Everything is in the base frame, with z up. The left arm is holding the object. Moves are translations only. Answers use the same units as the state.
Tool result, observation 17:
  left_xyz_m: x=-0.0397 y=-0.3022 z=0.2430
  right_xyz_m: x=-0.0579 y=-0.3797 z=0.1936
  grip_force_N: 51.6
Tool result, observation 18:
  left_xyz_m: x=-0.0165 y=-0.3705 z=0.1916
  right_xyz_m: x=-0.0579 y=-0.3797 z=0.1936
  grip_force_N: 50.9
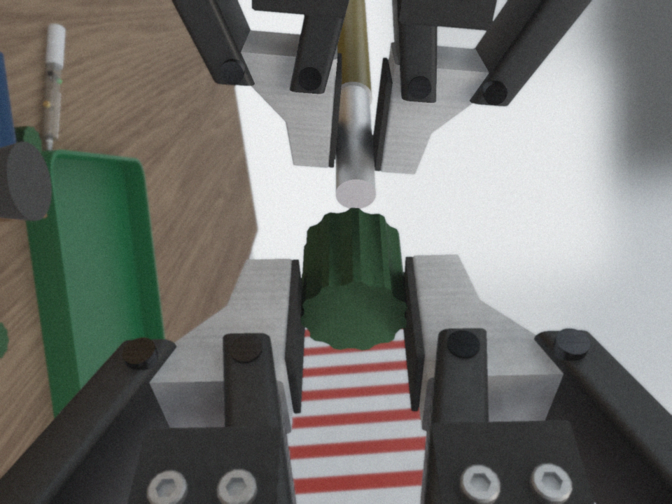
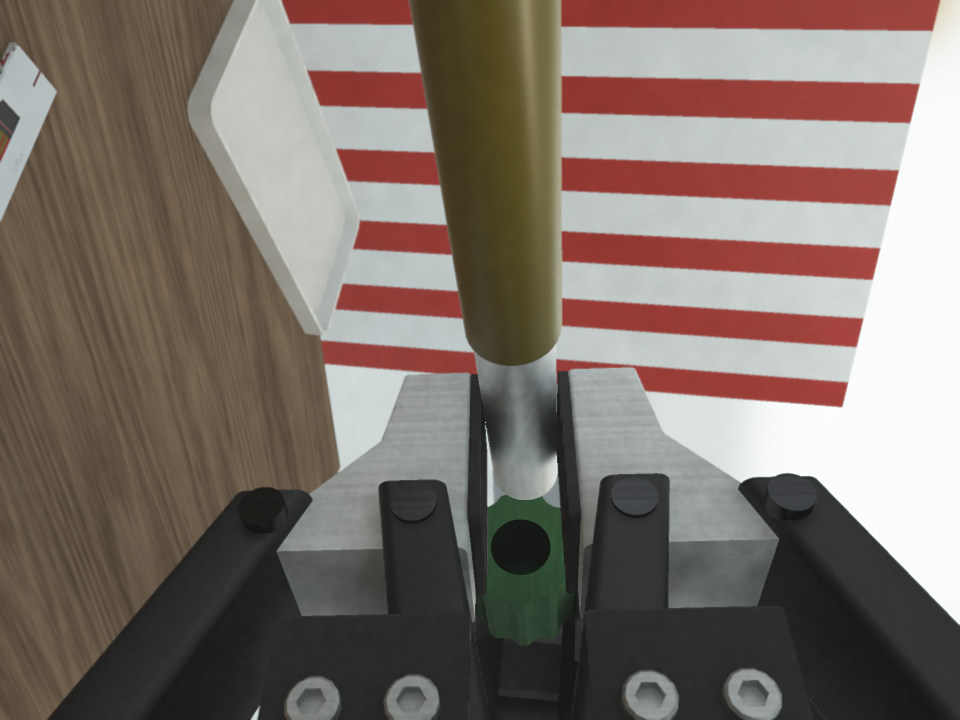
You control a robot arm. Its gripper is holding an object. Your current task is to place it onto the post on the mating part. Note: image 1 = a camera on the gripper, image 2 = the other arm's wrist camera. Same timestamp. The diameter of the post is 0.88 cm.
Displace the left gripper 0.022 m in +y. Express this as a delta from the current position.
x=0.0000 y=0.0220 z=0.0000
